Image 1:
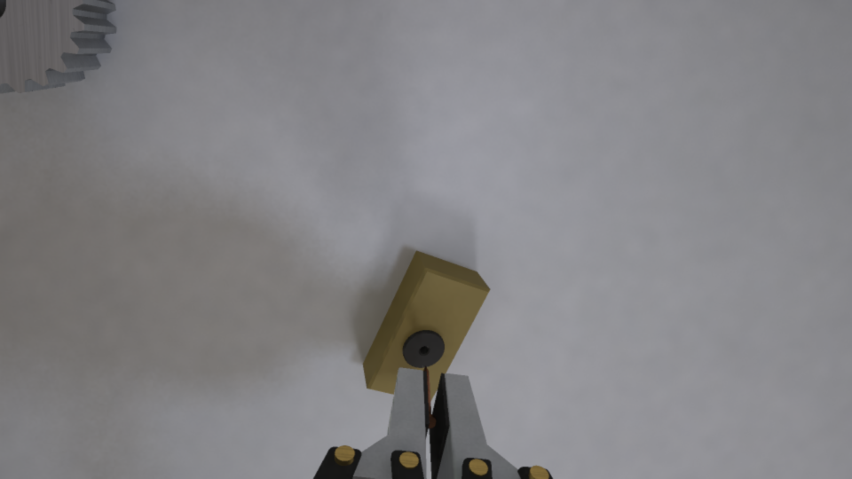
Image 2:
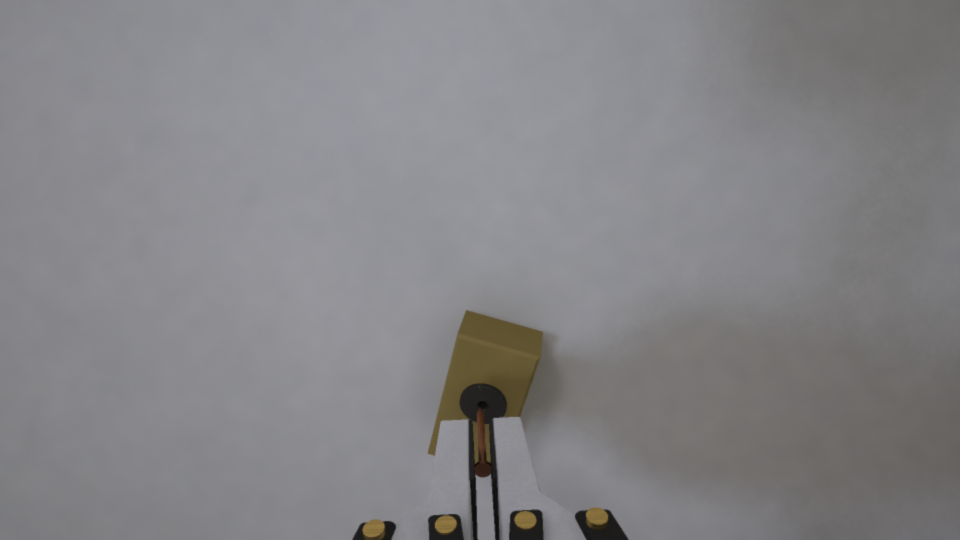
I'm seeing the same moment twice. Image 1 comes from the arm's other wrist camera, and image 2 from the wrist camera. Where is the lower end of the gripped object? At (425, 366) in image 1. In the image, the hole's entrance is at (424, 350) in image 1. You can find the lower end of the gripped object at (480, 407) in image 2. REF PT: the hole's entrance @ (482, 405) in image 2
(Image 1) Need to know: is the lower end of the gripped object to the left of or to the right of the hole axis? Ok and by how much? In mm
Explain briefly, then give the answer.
Leading end at (425, 366), hole at (424, 350)
Gap along the axis ≈ 4.9 mm
Pushed straight in, it lands at (422, 358)
Its miss has a component of 4.0 px to the left
Scale that way ≈ 2.74 px/mm
Offset = 4.0 / 2.74 = 1.5 mm
Answer: 1.5 mm left
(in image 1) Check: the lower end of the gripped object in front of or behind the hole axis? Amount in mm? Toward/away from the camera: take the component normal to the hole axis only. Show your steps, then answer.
Image 1: leading end at (425, 366), hole at (424, 350)
Image 2: leading end at (480, 407), hole at (482, 405)
Let g be the gap along the axis, d the offset away from image 1's camera, and s the offset to the right in image 1
s ≈ -1.5 mm
In image 1 it looks 5.3 mm out along the axis: 0.6 g + 0.8 d + 0.01 s = 5.3
In image 2 it looks 0.7 mm out along the axis: 0.64 g - 0.59 d + 0.48 s = 0.7
Solving: g = 4.9 mm, d = 2.9 mm
Answer: 2.9 mm behind
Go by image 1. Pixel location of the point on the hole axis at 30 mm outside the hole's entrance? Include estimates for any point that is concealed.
(445, 407)
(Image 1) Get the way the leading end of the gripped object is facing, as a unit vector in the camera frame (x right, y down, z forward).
[-0.03, -0.38, 0.92]
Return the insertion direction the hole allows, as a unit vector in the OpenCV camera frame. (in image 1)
[-0.22, -0.37, 0.90]
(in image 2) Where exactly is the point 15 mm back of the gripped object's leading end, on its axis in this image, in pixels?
(481, 439)
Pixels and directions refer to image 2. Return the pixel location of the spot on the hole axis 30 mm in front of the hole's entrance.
(466, 475)
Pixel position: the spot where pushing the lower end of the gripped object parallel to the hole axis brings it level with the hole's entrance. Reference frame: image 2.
(482, 397)
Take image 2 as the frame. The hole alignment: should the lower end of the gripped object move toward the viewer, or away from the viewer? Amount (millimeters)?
3.2 mm away
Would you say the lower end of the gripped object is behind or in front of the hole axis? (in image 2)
in front
